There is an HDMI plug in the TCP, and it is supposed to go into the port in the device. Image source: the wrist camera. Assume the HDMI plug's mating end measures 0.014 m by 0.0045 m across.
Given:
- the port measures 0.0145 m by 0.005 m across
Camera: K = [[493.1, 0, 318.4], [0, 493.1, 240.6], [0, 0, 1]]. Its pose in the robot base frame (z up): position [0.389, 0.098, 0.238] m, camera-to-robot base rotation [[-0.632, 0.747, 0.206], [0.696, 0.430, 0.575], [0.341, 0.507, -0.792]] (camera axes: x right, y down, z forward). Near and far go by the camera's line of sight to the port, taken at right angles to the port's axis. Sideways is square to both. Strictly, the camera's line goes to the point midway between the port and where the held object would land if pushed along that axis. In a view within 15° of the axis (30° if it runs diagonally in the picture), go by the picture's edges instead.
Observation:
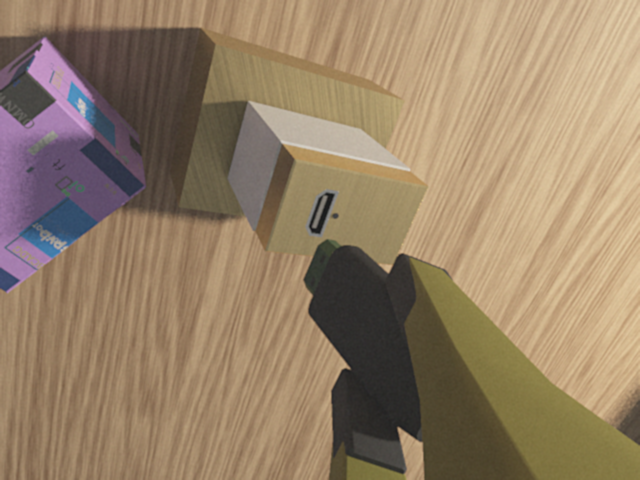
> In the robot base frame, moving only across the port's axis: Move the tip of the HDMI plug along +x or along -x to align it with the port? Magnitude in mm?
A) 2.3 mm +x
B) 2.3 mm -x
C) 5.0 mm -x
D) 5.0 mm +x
C

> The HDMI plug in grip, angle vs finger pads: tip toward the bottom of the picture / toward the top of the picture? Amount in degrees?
0 degrees

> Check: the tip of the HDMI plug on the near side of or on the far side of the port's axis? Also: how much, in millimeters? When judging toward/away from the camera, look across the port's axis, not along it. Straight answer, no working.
9.5 mm to the near side

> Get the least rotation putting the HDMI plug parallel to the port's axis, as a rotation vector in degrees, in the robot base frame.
[4, 6, 0]

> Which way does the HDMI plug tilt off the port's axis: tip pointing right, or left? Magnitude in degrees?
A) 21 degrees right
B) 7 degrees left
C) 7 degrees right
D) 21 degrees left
B

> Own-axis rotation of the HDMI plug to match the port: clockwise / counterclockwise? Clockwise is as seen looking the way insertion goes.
Counterclockwise

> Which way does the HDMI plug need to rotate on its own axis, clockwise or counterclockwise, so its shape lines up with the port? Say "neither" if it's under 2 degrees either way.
Counterclockwise

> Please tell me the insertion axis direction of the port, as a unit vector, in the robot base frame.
[0.00, 0.00, -1.00]

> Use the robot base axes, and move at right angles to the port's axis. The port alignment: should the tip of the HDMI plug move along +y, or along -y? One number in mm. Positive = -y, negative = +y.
-11.8

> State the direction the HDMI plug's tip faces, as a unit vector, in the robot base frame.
[0.10, -0.07, -0.99]

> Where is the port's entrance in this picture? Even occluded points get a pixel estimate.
(320, 213)

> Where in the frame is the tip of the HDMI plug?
(317, 263)

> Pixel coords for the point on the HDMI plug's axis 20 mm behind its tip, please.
(358, 308)

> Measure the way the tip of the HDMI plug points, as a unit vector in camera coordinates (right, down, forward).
[-0.45, -0.46, 0.77]

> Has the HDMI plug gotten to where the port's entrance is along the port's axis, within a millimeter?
No

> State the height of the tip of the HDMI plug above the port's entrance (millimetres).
30.6

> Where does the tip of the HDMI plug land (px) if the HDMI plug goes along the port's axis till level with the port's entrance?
(282, 207)
